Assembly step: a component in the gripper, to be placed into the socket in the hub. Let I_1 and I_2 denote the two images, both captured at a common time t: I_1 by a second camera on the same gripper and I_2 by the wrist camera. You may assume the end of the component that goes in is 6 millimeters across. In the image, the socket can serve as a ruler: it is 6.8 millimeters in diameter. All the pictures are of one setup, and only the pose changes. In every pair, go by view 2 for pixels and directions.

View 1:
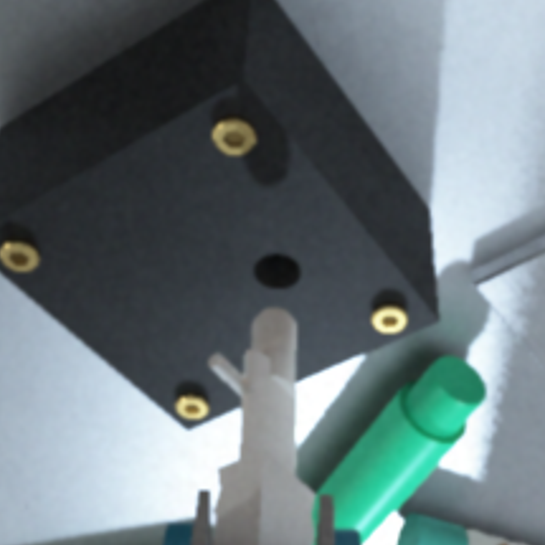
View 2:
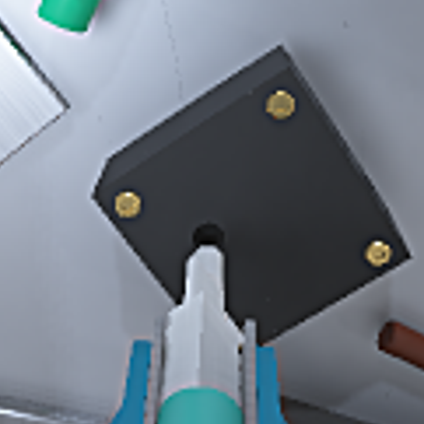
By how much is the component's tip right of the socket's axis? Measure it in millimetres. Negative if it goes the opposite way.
0
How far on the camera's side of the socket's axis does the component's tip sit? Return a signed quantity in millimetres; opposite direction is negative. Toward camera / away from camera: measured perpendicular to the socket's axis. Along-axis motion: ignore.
0
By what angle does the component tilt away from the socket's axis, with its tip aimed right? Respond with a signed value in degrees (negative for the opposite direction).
0
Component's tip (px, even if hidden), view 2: [207, 257]
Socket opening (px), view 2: [208, 238]
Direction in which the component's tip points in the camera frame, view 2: [-0.06, -0.44, 0.90]

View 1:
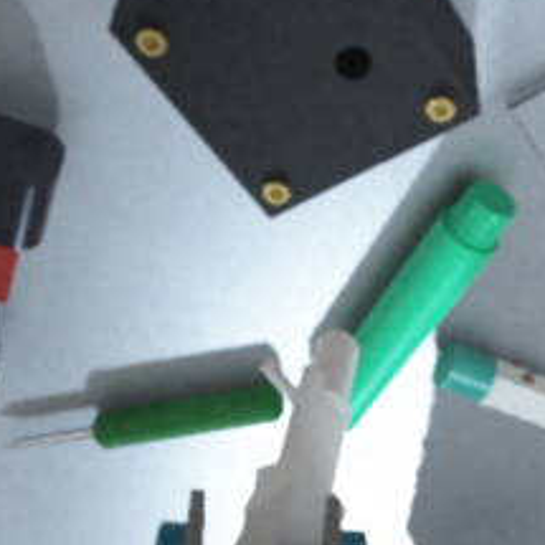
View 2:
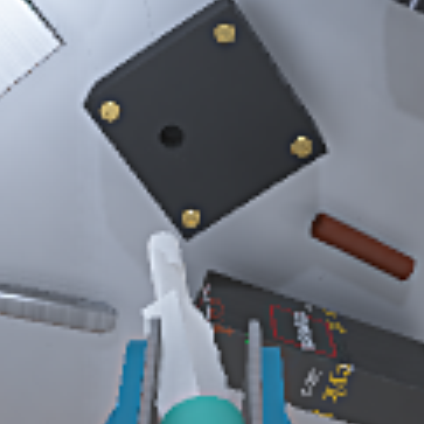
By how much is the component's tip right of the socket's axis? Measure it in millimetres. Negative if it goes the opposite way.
0
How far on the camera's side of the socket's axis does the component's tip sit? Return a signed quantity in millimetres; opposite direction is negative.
0
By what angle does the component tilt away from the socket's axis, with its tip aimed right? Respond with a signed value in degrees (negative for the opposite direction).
-8
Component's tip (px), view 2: [162, 243]
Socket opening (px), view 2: [171, 137]
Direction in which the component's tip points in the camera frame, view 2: [-0.22, -0.51, 0.83]

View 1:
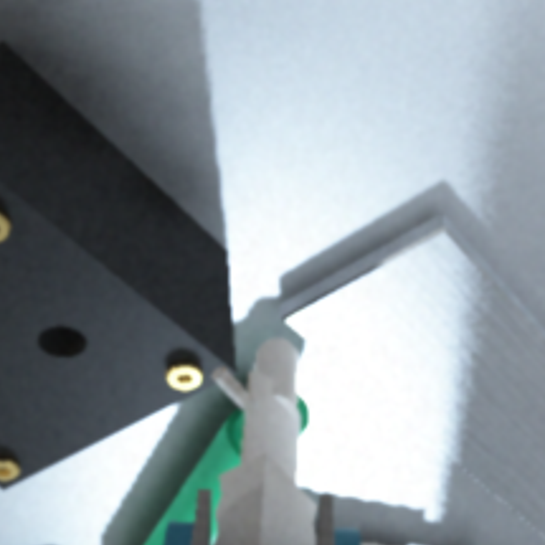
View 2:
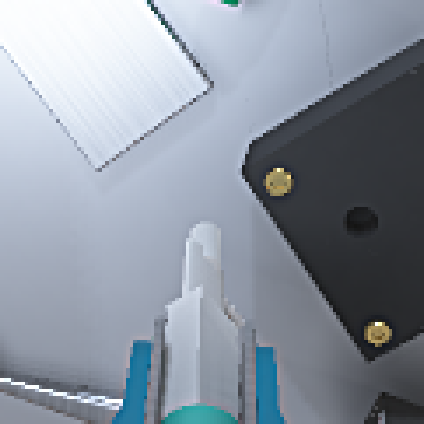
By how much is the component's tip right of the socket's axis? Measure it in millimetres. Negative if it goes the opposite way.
-30
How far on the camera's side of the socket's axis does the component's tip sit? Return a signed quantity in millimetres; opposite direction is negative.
-4
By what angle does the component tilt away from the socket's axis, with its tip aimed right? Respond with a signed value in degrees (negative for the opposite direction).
-7
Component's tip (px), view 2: [206, 232]
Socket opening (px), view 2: [361, 222]
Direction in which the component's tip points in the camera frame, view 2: [-0.06, -0.56, 0.82]

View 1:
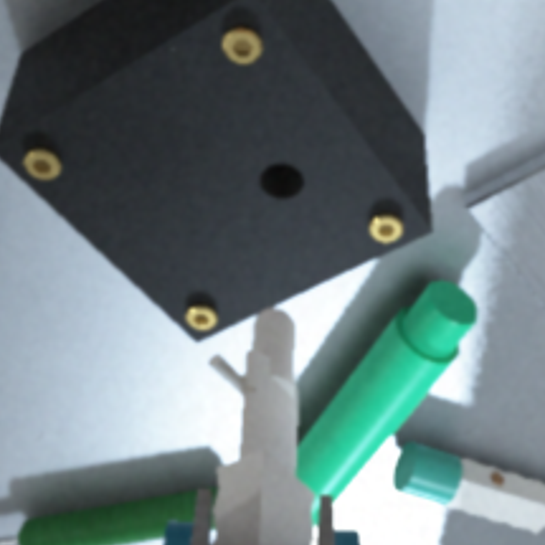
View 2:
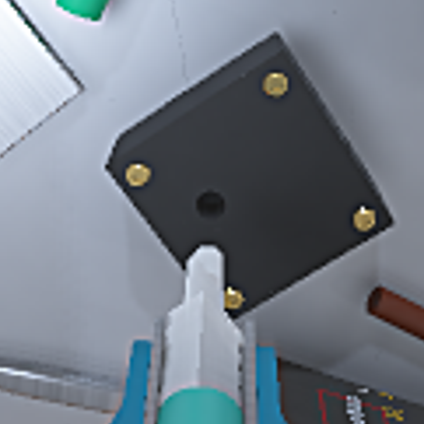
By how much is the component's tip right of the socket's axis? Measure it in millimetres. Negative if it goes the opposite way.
0
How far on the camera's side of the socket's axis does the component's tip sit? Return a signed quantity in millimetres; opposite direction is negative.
0
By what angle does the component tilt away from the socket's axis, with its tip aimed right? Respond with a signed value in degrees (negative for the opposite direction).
0
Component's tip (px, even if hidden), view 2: [207, 257]
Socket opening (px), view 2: [210, 205]
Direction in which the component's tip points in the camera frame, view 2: [-0.06, -0.44, 0.90]
